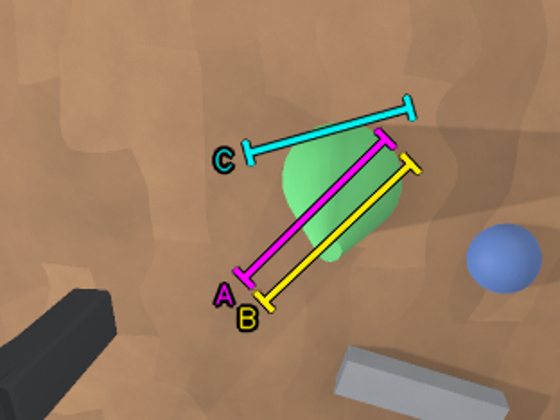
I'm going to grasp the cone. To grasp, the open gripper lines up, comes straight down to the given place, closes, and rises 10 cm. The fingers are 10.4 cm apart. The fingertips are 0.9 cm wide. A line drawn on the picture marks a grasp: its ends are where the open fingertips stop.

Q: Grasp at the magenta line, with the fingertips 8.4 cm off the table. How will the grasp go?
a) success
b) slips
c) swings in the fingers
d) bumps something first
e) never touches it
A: b
